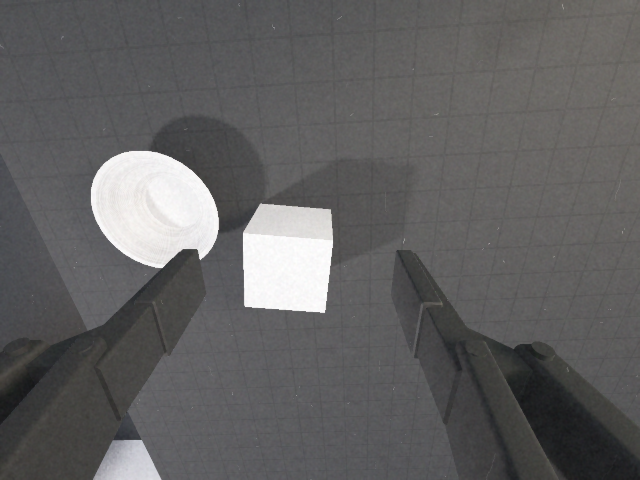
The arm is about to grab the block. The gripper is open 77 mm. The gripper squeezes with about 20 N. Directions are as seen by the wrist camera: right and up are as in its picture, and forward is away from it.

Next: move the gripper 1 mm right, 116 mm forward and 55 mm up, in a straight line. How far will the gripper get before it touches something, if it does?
All the way

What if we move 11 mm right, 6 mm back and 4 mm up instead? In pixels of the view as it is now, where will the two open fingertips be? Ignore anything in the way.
[224, 264] and [425, 265]

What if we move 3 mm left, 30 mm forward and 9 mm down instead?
[219, 284] and [372, 285]
